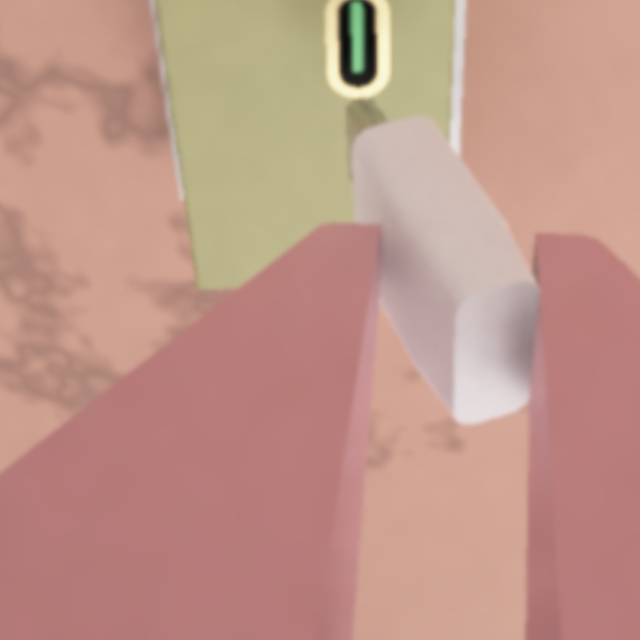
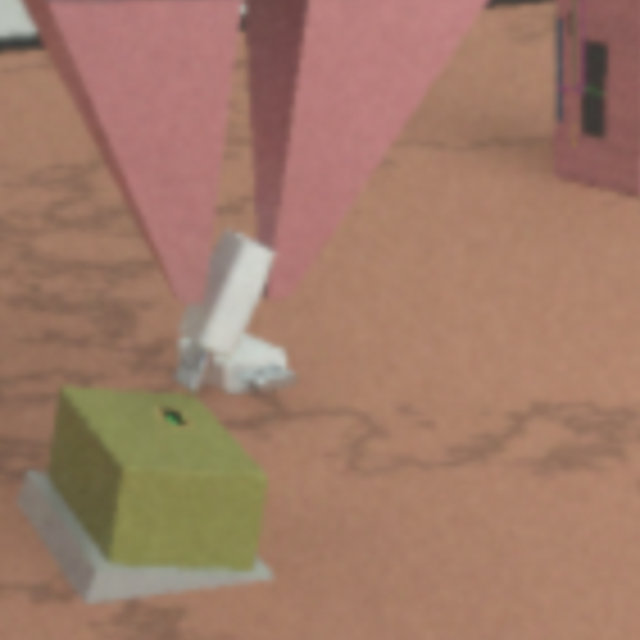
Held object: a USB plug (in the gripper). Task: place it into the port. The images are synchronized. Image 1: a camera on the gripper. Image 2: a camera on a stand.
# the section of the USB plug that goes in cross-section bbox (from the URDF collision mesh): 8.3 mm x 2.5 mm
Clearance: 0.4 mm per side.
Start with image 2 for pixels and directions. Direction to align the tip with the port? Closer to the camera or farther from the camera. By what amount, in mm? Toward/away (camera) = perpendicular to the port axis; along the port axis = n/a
4.1 mm farther
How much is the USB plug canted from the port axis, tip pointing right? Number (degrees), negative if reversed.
-16
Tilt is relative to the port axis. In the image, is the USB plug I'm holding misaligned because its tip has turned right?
No
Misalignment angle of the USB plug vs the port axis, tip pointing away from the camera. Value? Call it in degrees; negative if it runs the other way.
-10
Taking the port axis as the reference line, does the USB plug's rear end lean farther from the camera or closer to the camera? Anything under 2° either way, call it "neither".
farther
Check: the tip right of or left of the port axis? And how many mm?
1.2 mm right
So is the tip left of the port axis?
no
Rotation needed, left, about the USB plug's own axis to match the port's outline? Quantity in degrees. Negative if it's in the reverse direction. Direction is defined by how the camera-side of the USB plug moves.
0
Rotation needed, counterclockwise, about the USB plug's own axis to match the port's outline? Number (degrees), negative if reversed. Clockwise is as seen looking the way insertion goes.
0
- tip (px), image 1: (360, 138)
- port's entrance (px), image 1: (357, 43)
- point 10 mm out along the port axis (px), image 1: (363, 124)
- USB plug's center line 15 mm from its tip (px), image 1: (435, 258)
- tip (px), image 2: (185, 385)
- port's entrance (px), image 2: (173, 417)
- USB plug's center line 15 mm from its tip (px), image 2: (224, 298)
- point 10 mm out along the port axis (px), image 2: (182, 356)
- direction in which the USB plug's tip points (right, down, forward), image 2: [-0.41, 0.91, 0.07]
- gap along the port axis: 6.5 mm
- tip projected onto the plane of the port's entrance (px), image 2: (179, 425)
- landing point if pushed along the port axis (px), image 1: (357, 87)
